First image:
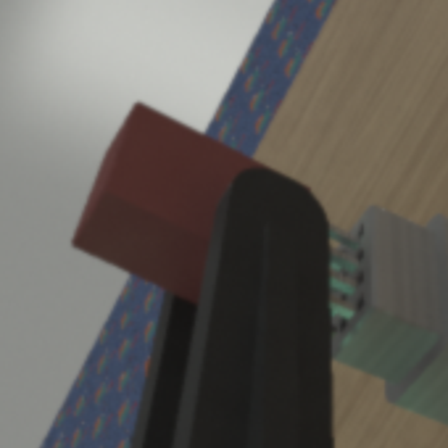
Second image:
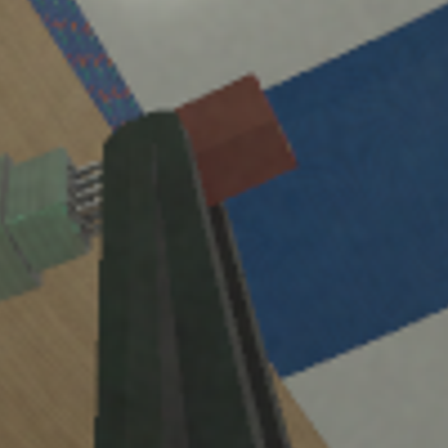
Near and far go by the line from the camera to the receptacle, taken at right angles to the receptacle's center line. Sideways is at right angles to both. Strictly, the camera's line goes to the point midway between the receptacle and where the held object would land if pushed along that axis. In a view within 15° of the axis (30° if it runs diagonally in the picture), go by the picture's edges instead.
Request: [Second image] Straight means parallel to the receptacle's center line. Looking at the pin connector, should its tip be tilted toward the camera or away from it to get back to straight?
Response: away

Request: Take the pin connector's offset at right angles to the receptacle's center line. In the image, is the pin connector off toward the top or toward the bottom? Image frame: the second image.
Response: Bottom

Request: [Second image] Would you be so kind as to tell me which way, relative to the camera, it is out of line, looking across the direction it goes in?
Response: Toward the camera

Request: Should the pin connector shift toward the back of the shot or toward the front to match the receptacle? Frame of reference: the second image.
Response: Toward the back

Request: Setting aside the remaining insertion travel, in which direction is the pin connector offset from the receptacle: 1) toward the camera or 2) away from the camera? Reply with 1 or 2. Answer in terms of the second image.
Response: 1
